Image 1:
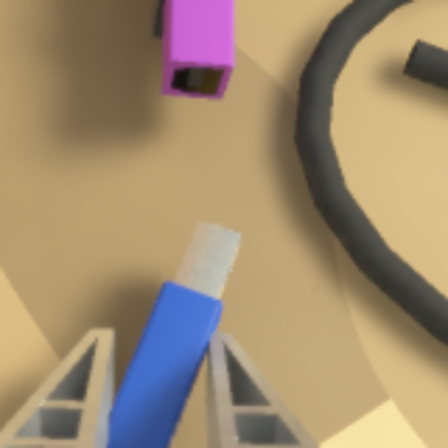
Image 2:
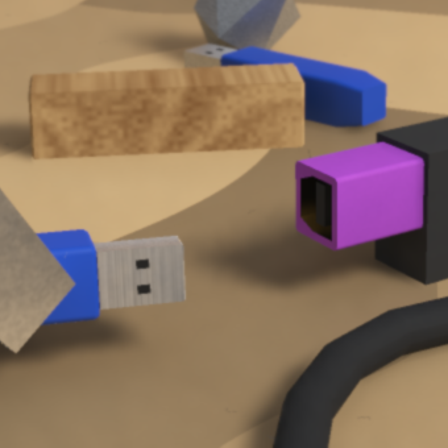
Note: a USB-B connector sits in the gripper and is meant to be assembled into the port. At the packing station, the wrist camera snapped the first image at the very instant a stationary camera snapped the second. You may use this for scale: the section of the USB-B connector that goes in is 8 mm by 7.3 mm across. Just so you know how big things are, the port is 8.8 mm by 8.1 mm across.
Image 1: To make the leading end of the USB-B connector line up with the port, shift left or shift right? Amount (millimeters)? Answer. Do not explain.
4 mm left
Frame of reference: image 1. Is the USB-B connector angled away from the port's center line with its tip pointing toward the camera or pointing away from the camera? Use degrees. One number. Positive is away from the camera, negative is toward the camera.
3
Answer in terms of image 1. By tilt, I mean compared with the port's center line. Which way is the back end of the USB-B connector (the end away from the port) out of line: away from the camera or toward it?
Toward it
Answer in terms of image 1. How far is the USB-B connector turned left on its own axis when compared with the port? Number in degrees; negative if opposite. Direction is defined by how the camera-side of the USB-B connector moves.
6
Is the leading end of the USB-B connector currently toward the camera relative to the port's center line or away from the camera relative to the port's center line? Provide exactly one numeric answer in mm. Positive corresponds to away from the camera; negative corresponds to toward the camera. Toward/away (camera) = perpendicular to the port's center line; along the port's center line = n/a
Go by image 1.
2
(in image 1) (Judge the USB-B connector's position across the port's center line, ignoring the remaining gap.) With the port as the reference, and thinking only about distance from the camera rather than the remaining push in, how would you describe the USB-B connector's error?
Further from the camera than the target
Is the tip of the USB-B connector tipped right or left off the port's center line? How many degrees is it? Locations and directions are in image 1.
20 deg right
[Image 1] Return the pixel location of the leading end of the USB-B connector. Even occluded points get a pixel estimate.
(219, 235)
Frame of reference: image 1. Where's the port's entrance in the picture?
(196, 80)
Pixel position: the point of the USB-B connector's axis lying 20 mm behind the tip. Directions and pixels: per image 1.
(174, 345)
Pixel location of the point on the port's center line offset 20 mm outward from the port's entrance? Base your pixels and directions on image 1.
(194, 194)
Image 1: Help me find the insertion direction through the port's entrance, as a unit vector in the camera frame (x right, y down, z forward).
[0.02, -0.98, 0.19]
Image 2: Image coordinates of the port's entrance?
(315, 205)
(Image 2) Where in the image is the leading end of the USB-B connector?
(180, 264)
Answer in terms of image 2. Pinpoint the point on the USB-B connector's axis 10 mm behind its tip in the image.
(107, 271)
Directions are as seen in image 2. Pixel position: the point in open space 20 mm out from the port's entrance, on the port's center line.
(199, 233)
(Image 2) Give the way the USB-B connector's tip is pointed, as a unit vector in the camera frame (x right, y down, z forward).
[0.98, -0.08, 0.16]
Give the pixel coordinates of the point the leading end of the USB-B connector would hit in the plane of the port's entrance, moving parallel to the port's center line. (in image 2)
(333, 226)
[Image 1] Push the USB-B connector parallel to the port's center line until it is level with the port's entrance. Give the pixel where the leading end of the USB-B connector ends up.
(221, 88)
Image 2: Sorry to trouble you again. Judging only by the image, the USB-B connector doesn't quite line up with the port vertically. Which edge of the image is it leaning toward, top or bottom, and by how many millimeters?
Bottom, 4 mm
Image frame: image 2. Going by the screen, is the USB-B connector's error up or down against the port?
The error is down on the screen.
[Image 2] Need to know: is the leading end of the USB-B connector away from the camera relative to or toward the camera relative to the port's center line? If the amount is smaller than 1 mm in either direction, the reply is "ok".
Toward
